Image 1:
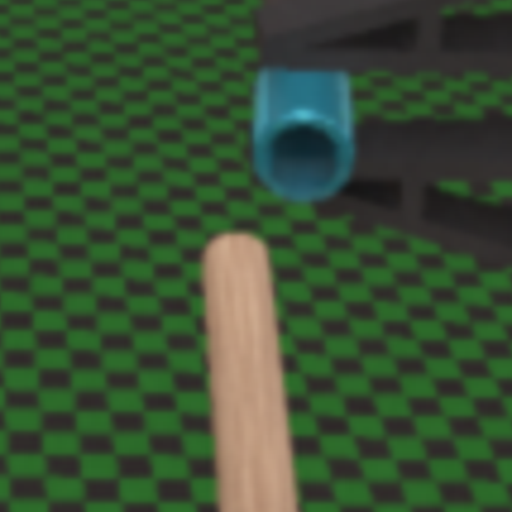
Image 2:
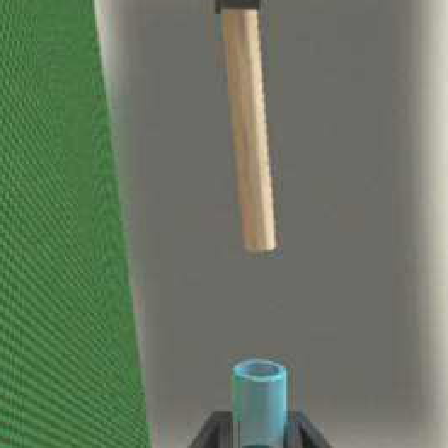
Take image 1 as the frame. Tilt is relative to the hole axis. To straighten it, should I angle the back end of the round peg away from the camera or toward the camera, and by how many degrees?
Toward the camera, 6 degrees

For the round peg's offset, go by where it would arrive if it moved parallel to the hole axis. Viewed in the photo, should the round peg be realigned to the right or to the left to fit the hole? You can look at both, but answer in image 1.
Right

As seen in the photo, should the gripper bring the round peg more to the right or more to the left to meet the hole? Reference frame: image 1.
It should bring it more to the right.

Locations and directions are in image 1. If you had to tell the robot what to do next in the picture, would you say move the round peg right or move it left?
I'd say move it right.

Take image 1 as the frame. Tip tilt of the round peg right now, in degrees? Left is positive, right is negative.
+5°

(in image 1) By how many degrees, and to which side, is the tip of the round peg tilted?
5° to the left
